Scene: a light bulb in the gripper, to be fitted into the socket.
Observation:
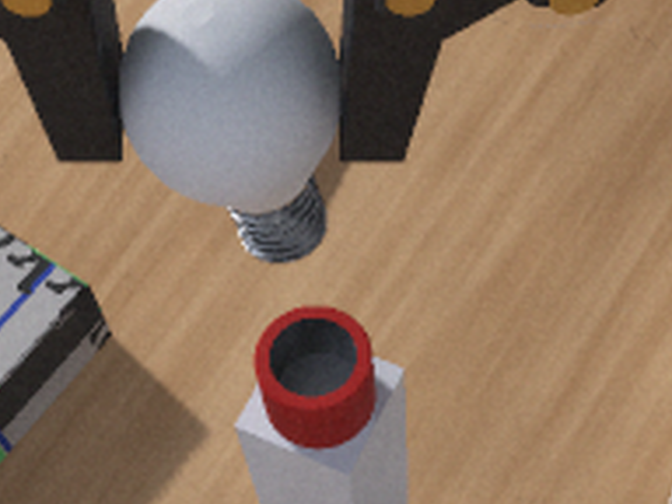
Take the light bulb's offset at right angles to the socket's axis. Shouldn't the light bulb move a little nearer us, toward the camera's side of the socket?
Yes
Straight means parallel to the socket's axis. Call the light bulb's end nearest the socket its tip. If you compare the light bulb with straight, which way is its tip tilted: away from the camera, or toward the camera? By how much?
Toward the camera, 4.8 degrees
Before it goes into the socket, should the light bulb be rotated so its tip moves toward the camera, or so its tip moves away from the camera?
It should be rotated so its tip moves away from the camera.
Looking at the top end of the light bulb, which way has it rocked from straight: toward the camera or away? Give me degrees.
Away from the camera, 4.8°
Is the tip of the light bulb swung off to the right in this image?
Yes.
